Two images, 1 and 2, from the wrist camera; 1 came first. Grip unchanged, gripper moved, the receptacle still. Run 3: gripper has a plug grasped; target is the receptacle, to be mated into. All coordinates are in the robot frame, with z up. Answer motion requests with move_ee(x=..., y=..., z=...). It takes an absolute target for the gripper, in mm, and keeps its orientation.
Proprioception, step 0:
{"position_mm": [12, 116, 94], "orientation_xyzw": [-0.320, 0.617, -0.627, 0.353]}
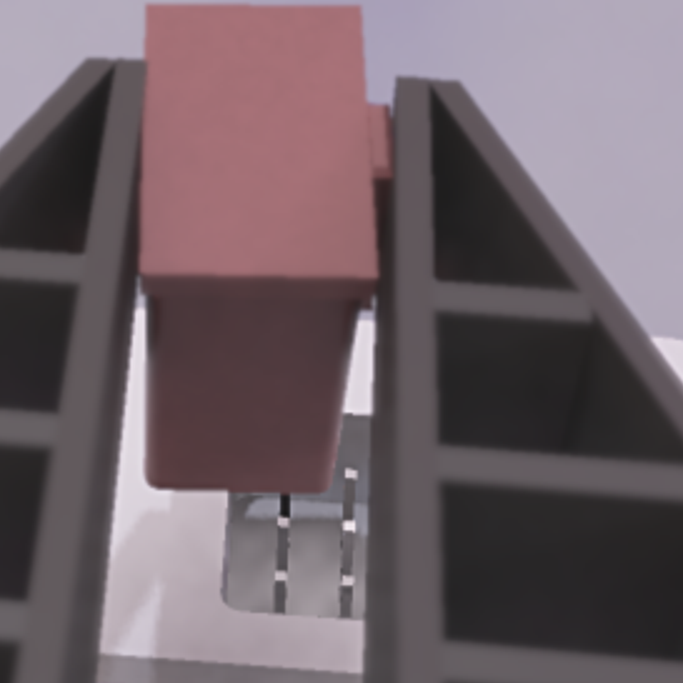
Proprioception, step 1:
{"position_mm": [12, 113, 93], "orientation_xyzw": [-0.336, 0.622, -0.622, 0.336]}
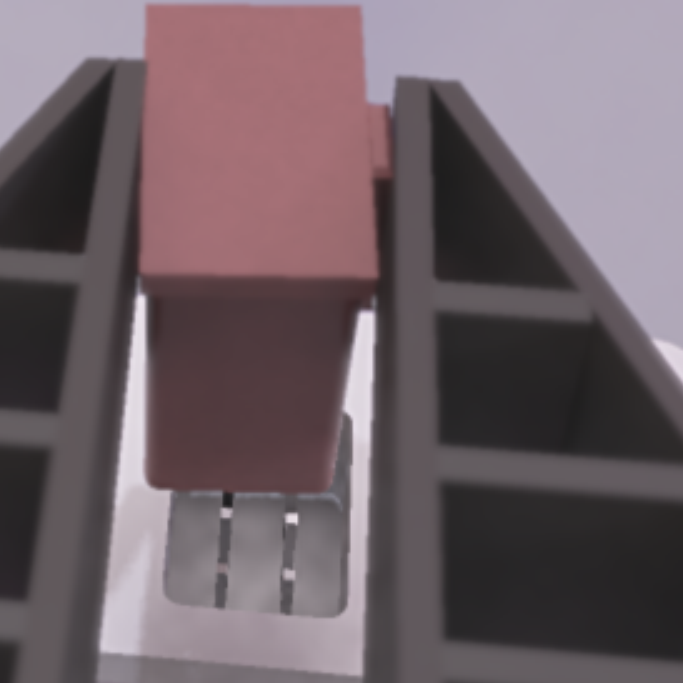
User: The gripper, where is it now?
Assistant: [12, 113, 93]

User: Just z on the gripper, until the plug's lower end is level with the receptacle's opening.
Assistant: move_ee(x=12, y=113, z=80)

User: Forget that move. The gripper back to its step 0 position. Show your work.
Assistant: Now at [12, 113, 93]
Move by [0, 3, 1]
x: 12 + 0 = 12
y: 113 + 3 = 116
z: 93 + 1 = 94
So: move_ee(x=12, y=116, z=94)
